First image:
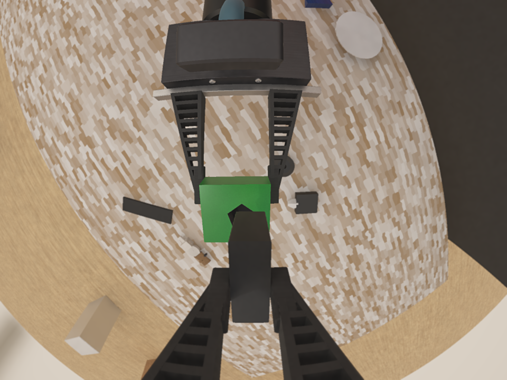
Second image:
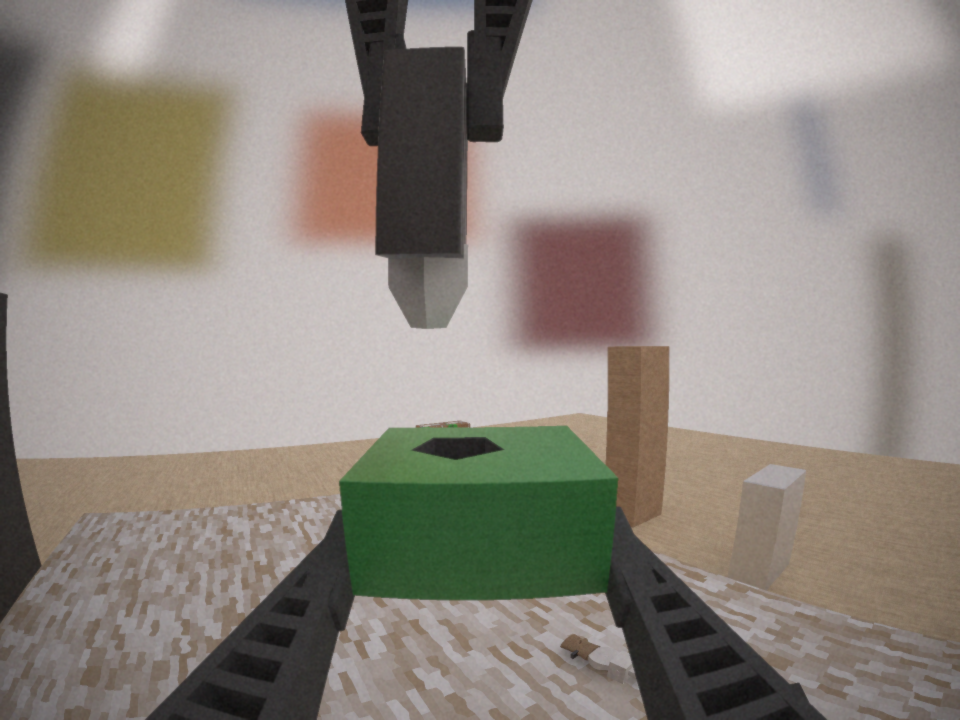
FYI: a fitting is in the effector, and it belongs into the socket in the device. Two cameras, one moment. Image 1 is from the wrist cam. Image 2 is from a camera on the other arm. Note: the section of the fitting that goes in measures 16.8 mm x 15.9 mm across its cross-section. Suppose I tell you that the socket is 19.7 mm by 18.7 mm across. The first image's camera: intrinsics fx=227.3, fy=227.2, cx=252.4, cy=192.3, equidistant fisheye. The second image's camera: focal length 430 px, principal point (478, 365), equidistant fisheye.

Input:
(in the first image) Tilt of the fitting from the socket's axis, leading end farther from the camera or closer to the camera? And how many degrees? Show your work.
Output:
If it were straight, the fitting would be seen about 28° from end-on
It's seen about 21° from end-on
Its rear end leans 28 - 21 = 7° closer to the camera, so its leading end points farther from the camera
Answer: farther, 7°
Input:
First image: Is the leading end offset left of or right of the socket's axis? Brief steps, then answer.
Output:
Leading end at (250, 235), socket at (242, 217)
Gap along the axis ≈ 26.4 mm
Pushed straight in, it lands at (250, 218)
Its miss has a component of 8.3 px right
Scale that way ≈ 1.43 px/mm
Offset = 8.3 / 1.43 = 5.8 mm
Answer: right
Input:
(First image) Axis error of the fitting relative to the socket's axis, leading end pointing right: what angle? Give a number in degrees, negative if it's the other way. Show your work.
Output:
Leading end at (250, 235)
50 mm back along its center line: (250, 280)
If it were straight, that would be at (252, 292)
The difference has a component of 2.8 px left
At about 2.52 px/mm, that's 2.8 / 2.52 = 1.1 mm
Its rear end leans asin(1.1 / 50) = 1° that way, so its leading end points right
Answer: +1
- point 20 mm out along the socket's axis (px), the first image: (241, 230)
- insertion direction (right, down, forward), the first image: [-0.02, -0.30, 0.96]
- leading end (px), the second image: (429, 327)
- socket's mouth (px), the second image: (458, 446)
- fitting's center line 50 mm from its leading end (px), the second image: (432, 105)
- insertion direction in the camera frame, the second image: [0.01, 1.00, 0.07]
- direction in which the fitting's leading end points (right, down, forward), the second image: [-0.01, 0.98, 0.19]
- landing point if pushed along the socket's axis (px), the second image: (431, 446)
